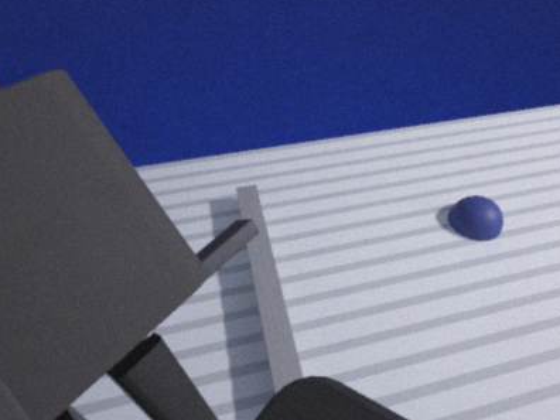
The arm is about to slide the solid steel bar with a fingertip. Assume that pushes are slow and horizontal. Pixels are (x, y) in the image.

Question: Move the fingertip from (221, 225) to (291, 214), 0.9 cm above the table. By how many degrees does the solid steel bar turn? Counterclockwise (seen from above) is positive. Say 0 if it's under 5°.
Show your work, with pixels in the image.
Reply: In the image, it goes mostly right.
The center of mass is at (265, 280).
The push's line passes above the center of mass.
Pushing right, above the center of mass, turns it clockwise.
Answer: -27
